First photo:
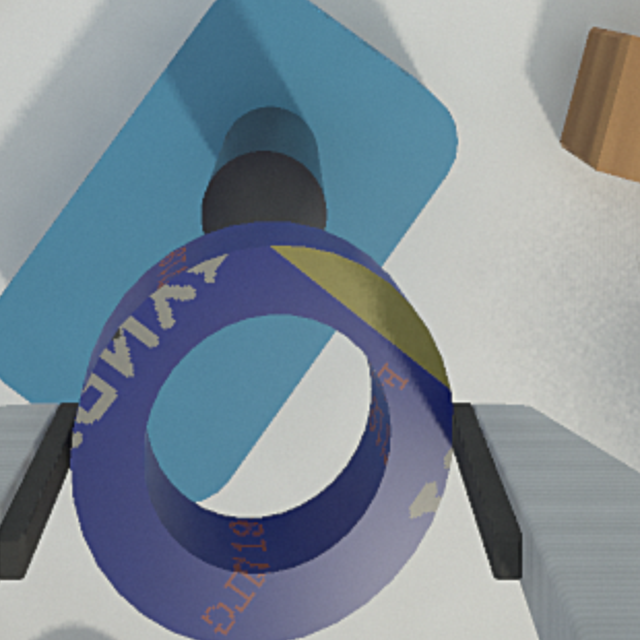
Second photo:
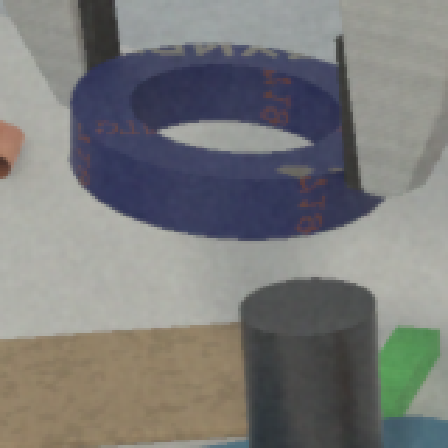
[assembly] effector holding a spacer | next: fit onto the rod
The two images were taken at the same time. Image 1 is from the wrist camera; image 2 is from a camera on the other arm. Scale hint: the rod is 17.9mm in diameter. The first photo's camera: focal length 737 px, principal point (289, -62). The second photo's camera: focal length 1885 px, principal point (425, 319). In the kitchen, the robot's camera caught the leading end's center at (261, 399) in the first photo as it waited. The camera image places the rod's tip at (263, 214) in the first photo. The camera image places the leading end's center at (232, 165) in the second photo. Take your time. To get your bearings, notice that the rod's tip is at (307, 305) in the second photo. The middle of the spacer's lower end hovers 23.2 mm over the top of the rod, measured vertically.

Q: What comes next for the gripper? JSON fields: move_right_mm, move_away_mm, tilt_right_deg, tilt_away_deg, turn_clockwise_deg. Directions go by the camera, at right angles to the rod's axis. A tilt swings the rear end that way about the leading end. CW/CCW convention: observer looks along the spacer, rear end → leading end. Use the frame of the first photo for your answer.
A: {"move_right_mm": -1.6, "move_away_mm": -12.1, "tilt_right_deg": -9, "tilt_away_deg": 2, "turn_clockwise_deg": 0}
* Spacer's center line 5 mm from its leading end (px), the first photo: (266, 426)
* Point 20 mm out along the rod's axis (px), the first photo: (257, 274)
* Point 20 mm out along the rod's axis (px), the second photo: (299, 160)
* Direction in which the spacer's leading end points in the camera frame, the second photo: [-0.11, 0.86, 0.50]
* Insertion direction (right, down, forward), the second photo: [0.03, 0.91, 0.42]
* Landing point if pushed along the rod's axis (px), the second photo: (246, 340)
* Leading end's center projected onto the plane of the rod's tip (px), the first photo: (267, 301)

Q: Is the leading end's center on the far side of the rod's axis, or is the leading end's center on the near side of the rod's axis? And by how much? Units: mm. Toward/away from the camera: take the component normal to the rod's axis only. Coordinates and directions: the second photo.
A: Near side, 9.1 mm

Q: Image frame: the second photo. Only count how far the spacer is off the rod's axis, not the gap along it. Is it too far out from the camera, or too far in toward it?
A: Too far in toward the camera, 9.1 mm.
